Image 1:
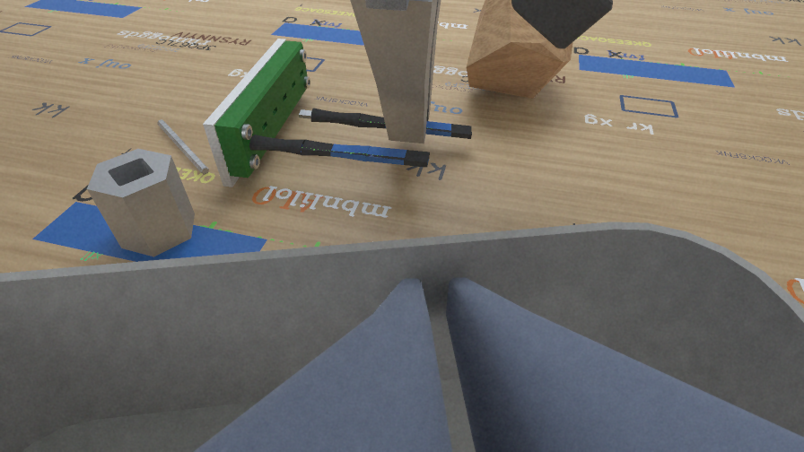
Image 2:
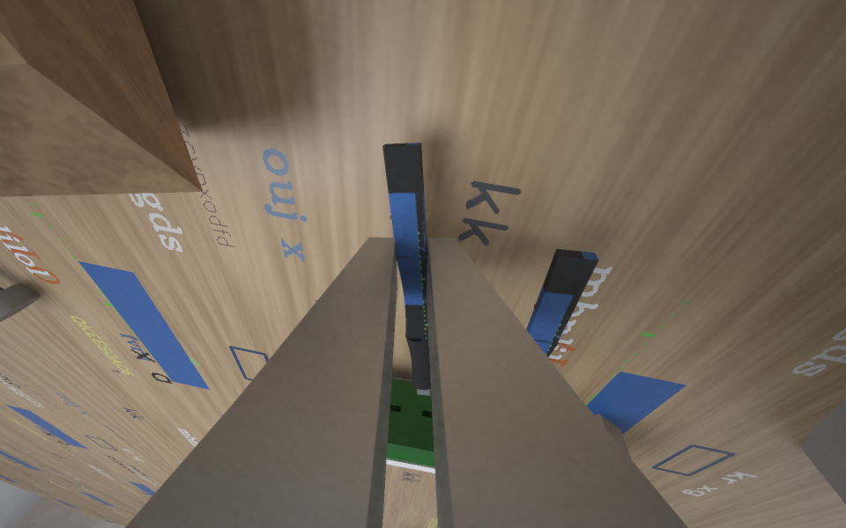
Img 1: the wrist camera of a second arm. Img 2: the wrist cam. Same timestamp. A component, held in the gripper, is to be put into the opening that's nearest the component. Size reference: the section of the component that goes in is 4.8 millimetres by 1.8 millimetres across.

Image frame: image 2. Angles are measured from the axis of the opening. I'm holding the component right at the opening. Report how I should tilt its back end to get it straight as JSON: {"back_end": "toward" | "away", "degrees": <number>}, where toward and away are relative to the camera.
{"back_end": "toward", "degrees": 5.2}

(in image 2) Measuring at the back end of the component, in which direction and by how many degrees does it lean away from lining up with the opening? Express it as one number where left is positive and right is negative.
+5.3°

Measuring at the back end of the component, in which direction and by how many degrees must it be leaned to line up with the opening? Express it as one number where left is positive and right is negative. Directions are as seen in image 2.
-5.3°

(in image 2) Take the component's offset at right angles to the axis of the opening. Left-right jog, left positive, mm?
-2.5 mm

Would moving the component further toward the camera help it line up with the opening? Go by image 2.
Yes

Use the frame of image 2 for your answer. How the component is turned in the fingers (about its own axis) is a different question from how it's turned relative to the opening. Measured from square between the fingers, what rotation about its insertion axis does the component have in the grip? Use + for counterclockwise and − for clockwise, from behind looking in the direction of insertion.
-9.8°
